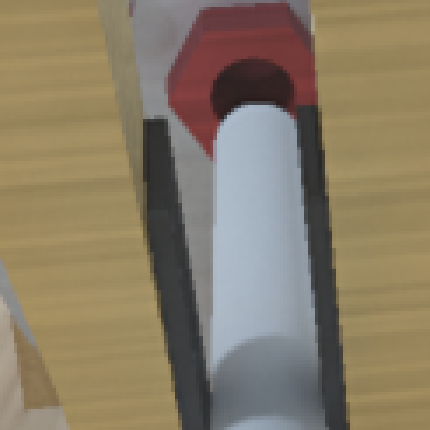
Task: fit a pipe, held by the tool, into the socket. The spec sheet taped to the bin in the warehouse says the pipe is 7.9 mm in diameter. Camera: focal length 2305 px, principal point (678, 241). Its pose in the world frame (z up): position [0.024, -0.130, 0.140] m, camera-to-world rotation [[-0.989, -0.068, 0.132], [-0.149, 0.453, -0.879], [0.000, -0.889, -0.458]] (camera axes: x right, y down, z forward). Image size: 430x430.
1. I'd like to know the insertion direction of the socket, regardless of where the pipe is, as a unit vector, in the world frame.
[0.35, -0.94, 0.00]
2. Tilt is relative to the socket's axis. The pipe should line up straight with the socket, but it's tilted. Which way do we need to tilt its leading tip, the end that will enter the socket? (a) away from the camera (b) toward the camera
b
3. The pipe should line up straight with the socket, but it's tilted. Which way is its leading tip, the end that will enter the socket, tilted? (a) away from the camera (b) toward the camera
a
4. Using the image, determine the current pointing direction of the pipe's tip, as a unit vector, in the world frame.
[0.32, -0.94, -0.09]
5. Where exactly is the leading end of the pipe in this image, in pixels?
(259, 144)
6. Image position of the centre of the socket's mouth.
(253, 97)
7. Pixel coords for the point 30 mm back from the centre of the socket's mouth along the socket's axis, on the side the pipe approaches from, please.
(270, 236)
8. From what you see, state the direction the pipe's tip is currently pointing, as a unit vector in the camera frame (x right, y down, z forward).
[-0.18, -0.37, 0.91]
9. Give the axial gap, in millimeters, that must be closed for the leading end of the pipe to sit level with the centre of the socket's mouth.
11.3 mm
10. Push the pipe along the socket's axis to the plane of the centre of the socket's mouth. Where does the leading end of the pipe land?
(253, 96)
